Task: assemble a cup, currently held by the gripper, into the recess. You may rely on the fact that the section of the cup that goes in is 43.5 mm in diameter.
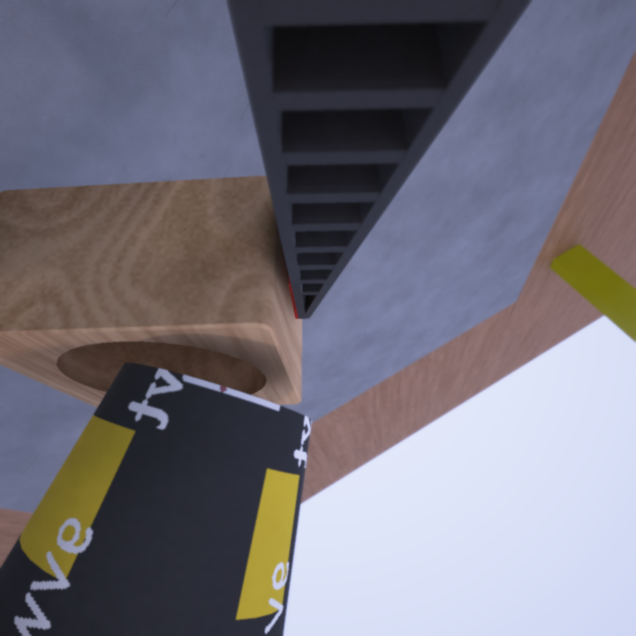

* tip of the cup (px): [220, 394]
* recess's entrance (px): [168, 378]
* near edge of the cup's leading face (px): [223, 386]
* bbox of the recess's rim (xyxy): [57, 341, 266, 402]
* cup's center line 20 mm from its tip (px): [189, 484]
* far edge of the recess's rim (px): [169, 401]
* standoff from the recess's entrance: 7 mm
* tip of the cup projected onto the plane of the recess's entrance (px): [223, 365]

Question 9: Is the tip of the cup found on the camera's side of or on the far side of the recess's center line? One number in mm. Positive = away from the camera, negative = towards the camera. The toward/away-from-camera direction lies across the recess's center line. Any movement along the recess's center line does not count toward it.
-14

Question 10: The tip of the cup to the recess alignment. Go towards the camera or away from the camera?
away

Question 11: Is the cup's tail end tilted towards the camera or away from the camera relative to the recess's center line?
away

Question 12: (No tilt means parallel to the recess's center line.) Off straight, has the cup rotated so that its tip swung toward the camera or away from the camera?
Toward the camera

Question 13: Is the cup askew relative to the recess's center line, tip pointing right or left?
right

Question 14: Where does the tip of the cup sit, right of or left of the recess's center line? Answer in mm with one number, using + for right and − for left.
13

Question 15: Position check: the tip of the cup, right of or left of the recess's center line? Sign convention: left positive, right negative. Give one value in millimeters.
-13
